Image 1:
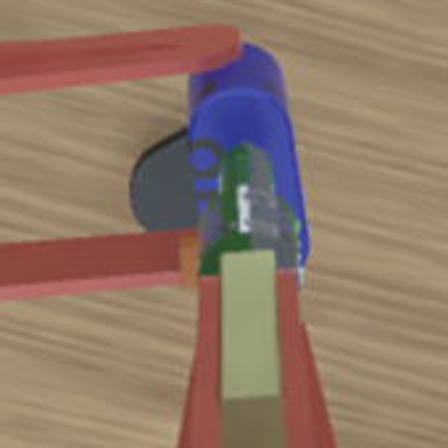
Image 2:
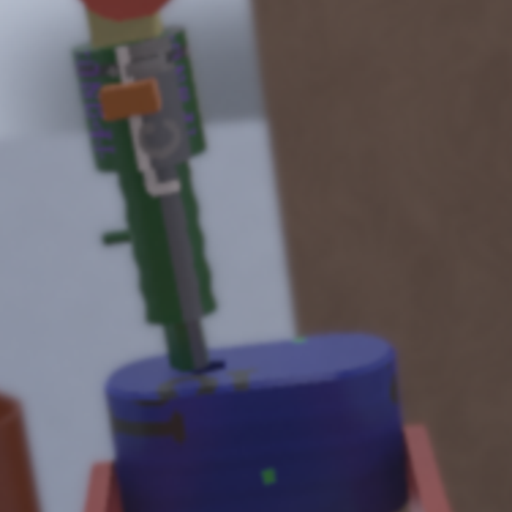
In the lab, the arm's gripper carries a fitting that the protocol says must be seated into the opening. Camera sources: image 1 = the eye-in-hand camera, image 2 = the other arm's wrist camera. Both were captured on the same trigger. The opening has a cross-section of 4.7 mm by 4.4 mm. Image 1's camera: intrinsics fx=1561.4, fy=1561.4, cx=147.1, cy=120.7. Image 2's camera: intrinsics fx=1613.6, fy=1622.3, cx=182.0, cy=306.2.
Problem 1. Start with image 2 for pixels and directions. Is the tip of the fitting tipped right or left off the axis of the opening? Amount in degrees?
Right, 3°

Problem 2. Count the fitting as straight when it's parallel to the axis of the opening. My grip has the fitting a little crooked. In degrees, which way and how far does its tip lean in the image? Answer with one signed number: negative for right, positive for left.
-3°

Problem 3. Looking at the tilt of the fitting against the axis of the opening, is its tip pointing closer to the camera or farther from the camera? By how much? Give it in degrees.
Farther, 1°

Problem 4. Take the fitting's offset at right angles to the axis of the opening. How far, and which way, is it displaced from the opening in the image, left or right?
1 mm left

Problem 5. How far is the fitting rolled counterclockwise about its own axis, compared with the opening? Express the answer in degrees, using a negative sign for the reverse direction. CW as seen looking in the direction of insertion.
-3
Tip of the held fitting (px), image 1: (245, 156)
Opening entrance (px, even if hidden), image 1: (245, 164)
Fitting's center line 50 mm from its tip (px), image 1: (252, 355)
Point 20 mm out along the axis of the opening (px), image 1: (252, 240)
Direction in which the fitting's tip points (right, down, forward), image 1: [0.04, -0.38, 0.93]
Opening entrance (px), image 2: (205, 366)
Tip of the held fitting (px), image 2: (191, 365)
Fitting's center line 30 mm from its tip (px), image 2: (135, 75)
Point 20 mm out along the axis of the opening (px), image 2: (179, 174)
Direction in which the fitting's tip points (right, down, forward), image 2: [0.18, 0.94, 0.28]
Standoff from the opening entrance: 0 mm
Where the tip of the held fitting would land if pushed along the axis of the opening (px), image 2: (191, 367)
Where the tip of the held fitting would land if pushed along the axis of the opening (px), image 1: (245, 155)

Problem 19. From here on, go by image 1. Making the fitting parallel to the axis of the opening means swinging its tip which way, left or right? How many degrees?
Left, 1°

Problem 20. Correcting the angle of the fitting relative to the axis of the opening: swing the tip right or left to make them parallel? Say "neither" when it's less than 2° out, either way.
neither
